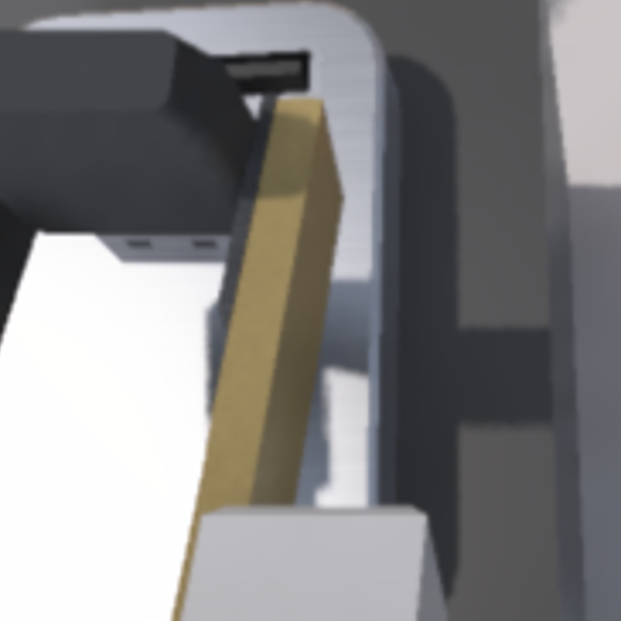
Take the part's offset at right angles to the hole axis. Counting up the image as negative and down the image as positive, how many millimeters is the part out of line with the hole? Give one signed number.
+22 mm
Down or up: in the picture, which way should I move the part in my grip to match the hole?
up
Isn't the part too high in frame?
No
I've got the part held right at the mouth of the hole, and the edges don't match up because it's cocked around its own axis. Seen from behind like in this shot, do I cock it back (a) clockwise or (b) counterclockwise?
b
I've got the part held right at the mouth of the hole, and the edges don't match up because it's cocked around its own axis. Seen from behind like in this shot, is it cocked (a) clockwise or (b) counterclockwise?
a
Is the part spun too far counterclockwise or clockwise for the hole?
Clockwise
